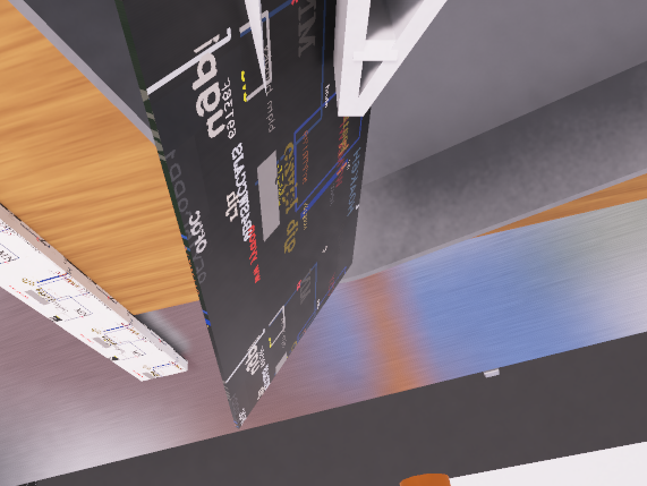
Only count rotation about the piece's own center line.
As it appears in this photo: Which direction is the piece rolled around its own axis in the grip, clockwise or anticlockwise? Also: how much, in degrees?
Clockwise, 30 deg
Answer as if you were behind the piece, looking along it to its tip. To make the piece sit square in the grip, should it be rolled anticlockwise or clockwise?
Anticlockwise
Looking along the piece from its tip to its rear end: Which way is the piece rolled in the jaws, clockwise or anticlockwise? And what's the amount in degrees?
Anticlockwise, 30 deg
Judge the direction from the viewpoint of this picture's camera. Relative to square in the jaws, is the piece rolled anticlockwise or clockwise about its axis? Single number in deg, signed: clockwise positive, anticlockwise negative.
30
